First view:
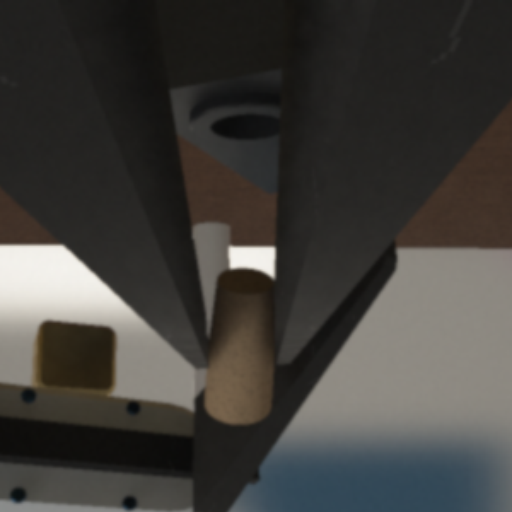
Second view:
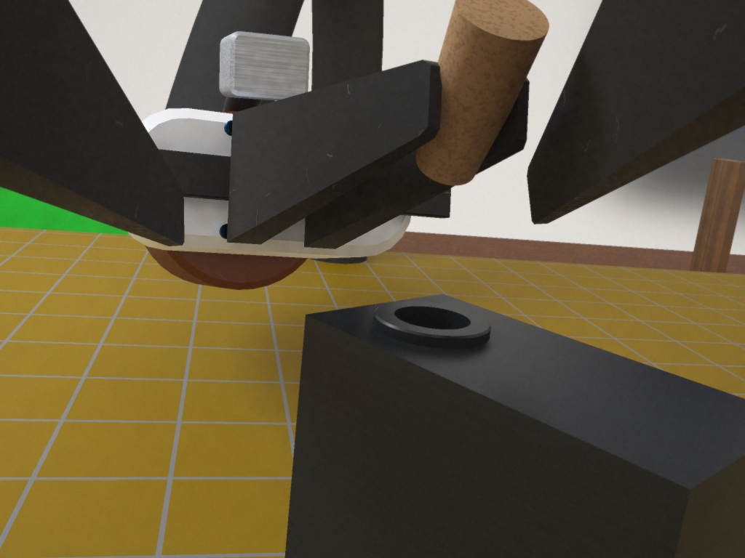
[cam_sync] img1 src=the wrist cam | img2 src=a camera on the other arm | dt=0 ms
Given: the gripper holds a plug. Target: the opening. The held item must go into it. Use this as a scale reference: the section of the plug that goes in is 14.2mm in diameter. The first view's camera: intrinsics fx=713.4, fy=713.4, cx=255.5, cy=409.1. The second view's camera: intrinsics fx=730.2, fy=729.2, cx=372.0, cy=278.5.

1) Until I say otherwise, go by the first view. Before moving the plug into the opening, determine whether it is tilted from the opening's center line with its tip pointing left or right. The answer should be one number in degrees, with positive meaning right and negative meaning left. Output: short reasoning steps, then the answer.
Tip at (245,280)
30 mm back along its center line: (238,401)
If it were straight, that would be at (249,431)
The difference has a component of 11.8 px left
At about 4.72 px/mm, that's 11.8 / 4.72 = 2.5 mm
Its back end leans asin(2.5 / 30) = 5° that way, so its tip points right
=> 5
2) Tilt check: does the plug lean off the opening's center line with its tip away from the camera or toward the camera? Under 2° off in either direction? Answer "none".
Toward
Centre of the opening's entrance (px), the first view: (248,127)
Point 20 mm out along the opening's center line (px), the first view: (251,230)
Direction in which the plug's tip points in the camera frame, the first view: [0.07, -0.79, -0.61]
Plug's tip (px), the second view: (445,164)
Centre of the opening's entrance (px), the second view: (432,317)
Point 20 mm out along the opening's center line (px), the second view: (445,216)
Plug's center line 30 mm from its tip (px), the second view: (501,16)
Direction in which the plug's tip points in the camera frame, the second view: [-0.21, 0.64, 0.73]
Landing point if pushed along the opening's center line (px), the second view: (426,317)
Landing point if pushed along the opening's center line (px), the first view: (241,128)
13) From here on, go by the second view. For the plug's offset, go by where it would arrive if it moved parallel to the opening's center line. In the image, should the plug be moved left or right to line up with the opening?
Right
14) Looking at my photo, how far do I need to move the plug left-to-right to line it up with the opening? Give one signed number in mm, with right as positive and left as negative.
+1.1 mm
